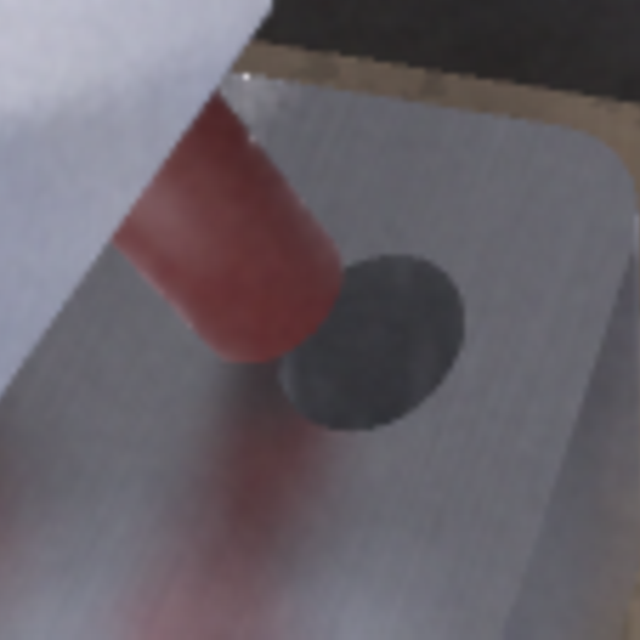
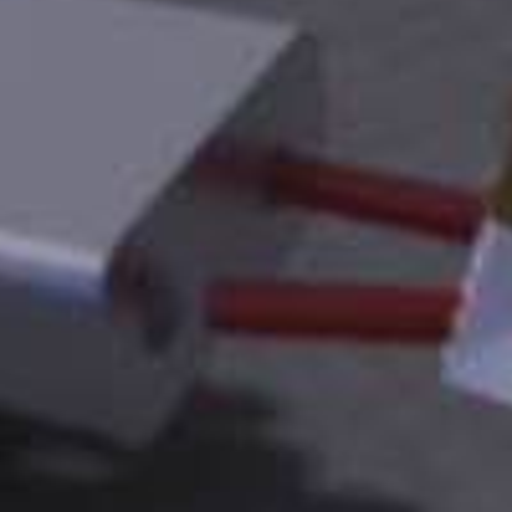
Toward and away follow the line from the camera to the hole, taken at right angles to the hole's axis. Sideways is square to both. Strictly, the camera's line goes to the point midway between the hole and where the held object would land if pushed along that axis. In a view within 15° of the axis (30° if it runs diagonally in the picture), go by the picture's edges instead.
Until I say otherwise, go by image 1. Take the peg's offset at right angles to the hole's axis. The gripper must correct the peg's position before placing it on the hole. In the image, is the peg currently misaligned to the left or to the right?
To the left

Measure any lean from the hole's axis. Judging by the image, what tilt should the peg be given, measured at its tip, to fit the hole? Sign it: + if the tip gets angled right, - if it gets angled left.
-11°

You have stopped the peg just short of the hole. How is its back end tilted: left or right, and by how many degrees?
Left, 11°

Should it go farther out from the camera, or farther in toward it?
Farther in toward the camera, 3 mm.

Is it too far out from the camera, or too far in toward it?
Too far out from the camera, 3 mm.
